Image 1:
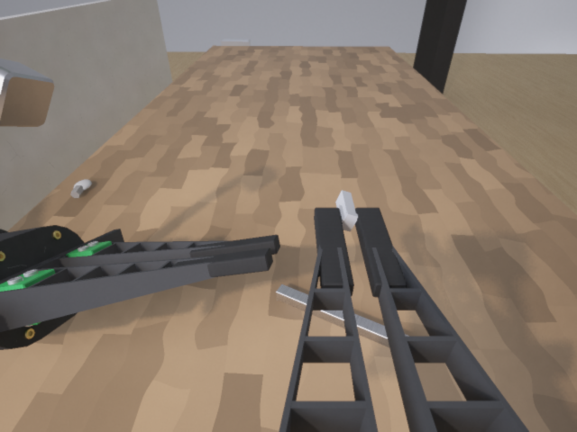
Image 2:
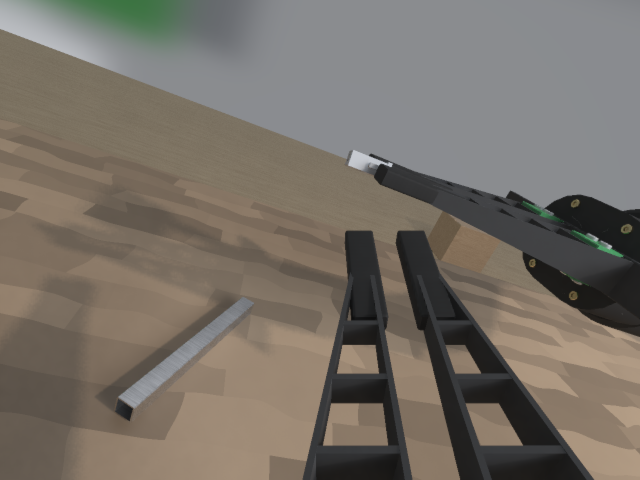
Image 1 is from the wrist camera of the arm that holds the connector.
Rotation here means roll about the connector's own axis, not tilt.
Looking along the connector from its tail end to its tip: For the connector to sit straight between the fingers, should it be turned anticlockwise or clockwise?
Anticlockwise
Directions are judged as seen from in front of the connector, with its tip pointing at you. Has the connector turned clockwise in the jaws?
No
